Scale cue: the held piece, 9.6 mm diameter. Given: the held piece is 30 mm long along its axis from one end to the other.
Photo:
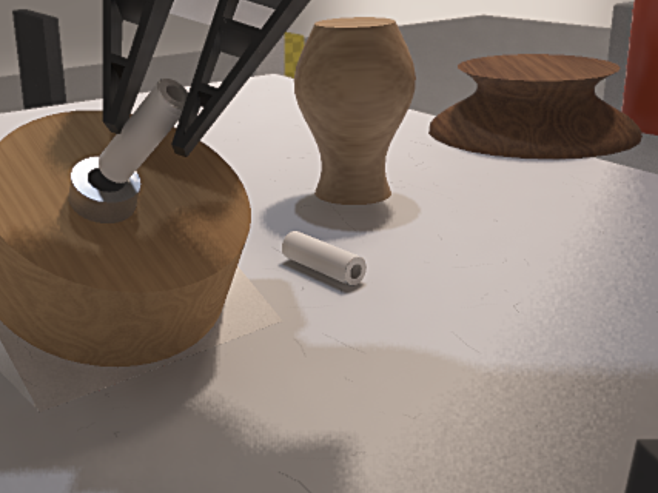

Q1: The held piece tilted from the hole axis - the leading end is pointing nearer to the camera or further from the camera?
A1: further

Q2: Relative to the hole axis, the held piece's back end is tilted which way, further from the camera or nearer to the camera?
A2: nearer

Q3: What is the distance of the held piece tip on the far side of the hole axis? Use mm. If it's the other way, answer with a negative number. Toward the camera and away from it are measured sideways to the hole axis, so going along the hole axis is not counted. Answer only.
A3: 1.7

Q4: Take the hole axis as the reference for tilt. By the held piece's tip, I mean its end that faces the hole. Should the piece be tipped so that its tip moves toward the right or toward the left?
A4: Its tip should move toward the right.

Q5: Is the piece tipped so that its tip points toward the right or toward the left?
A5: Its tip points toward the left.

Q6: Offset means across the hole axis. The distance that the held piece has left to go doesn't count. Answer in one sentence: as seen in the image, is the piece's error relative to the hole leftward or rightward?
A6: Its error is rightward.

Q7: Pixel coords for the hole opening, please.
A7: (106, 179)

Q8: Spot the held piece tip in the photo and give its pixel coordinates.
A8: (114, 167)

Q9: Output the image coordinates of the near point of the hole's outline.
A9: (103, 191)

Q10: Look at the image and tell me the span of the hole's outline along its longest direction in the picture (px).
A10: 39

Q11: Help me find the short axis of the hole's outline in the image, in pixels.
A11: 25

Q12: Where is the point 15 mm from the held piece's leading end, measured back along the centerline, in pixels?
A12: (143, 132)

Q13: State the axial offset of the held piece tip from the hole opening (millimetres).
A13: 2.8

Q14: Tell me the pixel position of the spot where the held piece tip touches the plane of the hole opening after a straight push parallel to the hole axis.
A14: (112, 176)

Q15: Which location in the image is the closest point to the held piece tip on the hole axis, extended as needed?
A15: (107, 170)
